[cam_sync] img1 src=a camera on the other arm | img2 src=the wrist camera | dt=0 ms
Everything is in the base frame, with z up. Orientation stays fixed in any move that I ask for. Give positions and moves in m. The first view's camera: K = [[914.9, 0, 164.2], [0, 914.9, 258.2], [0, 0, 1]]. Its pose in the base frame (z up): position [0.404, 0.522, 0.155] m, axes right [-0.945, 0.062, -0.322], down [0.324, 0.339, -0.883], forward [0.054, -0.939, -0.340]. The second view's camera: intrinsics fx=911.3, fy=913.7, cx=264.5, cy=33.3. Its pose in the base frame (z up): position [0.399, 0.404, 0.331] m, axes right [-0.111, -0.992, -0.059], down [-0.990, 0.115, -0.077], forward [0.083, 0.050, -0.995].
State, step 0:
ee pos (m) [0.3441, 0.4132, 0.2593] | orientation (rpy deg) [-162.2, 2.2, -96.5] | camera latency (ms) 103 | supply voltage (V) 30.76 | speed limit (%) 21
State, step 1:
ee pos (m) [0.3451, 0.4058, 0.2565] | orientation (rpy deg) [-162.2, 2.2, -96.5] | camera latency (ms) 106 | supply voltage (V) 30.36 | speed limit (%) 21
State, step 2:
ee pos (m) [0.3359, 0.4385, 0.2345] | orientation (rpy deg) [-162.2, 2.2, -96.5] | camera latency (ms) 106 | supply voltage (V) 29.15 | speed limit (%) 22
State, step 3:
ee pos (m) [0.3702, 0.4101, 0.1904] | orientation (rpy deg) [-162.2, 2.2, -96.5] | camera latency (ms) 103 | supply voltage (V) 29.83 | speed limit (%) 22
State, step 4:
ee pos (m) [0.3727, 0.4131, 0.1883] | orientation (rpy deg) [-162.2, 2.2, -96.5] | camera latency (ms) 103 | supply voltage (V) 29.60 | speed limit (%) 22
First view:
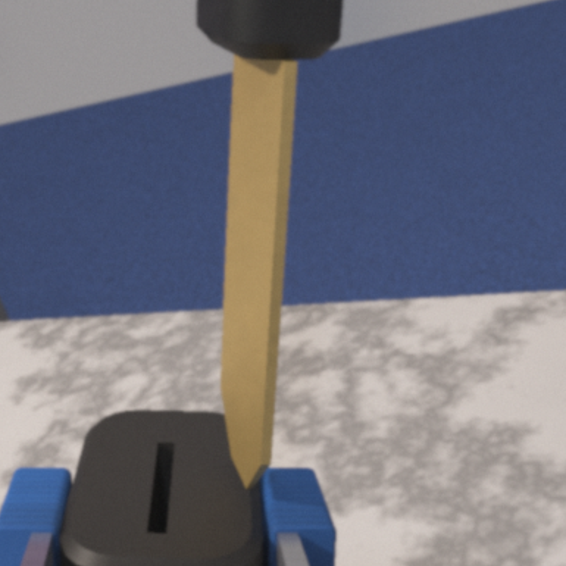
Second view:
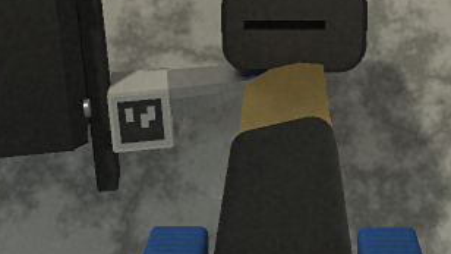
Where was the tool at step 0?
[0.3441, 0.4132, 0.2593]
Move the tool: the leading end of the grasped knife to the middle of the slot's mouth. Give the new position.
[0.3839, 0.4119, 0.1897]
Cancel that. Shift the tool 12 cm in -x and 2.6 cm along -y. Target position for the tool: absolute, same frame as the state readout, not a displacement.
[0.2527, 0.3871, 0.1883]
